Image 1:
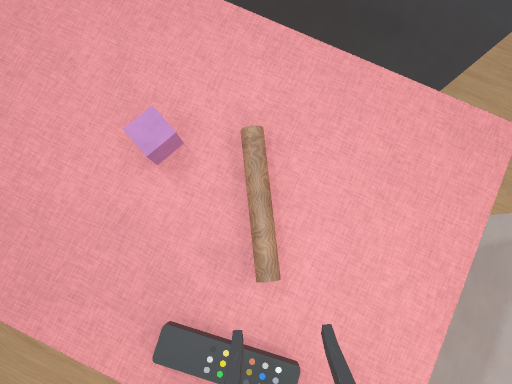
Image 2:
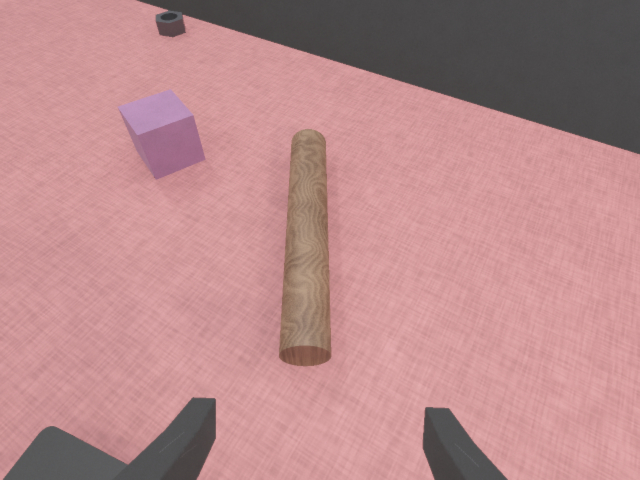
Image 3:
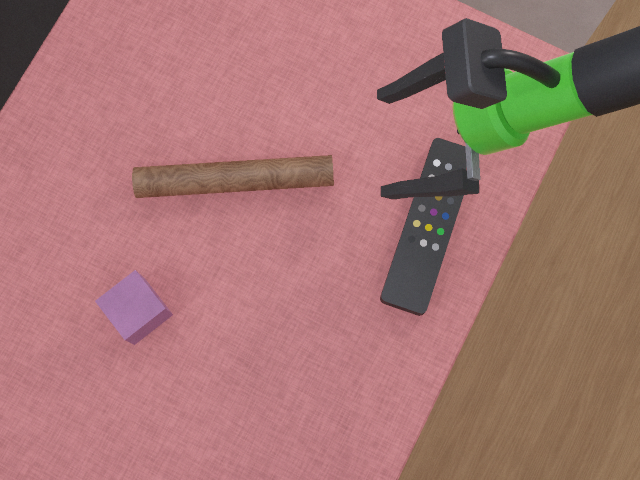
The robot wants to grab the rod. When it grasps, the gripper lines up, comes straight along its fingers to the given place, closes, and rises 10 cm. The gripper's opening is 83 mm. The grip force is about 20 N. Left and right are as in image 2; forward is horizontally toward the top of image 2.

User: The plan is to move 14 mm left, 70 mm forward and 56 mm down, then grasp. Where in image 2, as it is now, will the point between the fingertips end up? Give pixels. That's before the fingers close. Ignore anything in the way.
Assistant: [295, 326]

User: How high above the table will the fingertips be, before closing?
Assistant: 9 mm

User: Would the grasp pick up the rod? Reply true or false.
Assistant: true
